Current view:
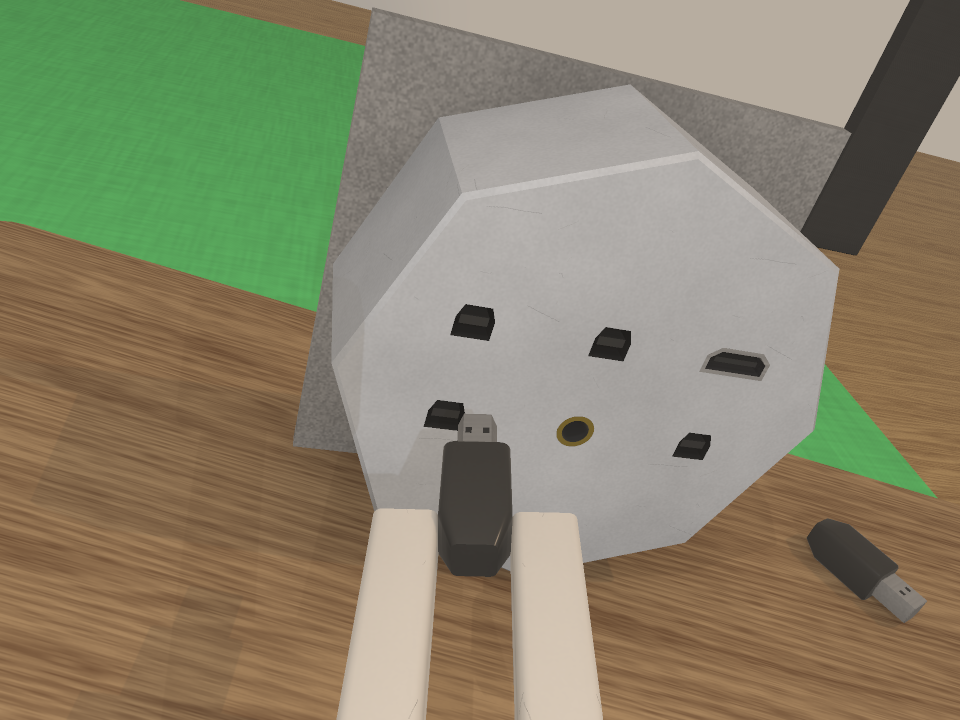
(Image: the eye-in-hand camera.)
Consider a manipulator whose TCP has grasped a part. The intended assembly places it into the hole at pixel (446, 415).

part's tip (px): [477, 427]
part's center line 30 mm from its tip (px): [474, 530]
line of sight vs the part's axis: 37 degrees
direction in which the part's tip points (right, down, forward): [0.01, -0.53, 0.85]
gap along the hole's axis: 16 mm
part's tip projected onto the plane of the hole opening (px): [467, 381]
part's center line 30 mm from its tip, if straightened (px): [500, 535]

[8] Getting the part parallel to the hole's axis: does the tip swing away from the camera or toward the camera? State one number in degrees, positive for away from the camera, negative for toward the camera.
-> -4

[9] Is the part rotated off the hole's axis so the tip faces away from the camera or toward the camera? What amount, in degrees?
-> away, 4 degrees

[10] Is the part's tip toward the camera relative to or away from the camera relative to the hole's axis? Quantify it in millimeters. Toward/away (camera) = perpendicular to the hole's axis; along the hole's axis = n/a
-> toward, 8 mm

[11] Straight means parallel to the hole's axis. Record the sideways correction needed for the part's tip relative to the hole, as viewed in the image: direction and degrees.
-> Left, 8°

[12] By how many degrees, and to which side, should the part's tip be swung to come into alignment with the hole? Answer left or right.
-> 8 degrees, left

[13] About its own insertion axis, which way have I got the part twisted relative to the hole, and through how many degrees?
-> Counterclockwise, through 14 degrees.
